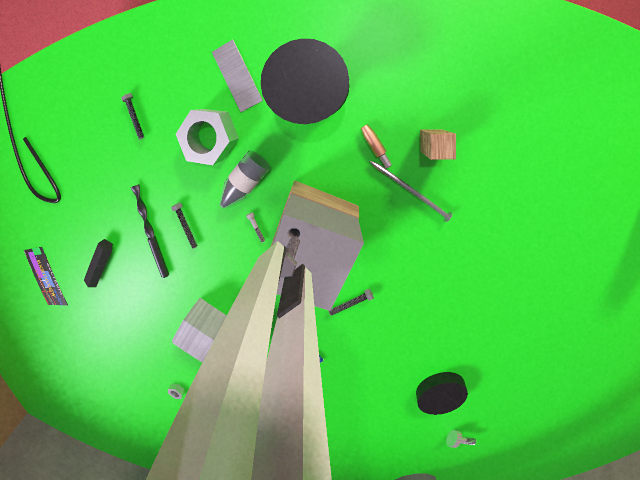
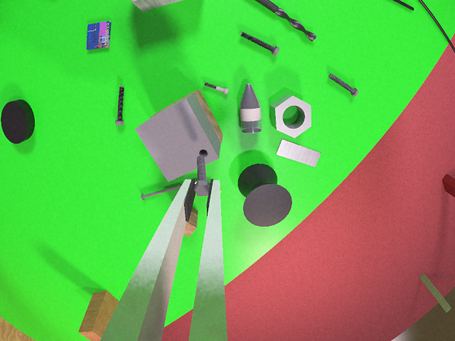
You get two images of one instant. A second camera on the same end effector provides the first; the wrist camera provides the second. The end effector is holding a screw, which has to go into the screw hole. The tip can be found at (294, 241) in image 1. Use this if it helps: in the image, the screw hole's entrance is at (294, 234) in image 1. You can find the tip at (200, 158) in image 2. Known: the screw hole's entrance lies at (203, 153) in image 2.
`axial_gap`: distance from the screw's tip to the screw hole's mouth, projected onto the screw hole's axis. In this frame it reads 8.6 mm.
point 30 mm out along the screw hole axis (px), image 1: (289, 259)
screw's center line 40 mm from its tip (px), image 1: (284, 266)
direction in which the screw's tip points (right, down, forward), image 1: [0.04, -0.27, 0.96]
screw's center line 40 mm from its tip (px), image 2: (202, 189)
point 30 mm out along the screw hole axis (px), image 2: (198, 170)
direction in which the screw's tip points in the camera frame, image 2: [-0.13, -0.51, 0.85]
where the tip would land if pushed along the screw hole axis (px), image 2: (202, 154)
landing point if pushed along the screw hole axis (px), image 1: (296, 234)
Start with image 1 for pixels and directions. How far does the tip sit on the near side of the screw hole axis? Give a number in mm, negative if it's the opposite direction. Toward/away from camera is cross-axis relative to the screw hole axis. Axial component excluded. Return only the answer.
-0.2
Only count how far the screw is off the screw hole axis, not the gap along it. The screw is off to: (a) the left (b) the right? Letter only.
b
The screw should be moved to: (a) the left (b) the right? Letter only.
a
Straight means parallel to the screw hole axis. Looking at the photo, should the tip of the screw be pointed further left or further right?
It should be pointed further left.
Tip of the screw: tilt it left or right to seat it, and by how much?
Left by 3°
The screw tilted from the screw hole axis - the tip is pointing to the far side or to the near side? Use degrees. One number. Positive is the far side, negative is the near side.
9
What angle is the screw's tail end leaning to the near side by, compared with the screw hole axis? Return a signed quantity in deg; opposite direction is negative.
9
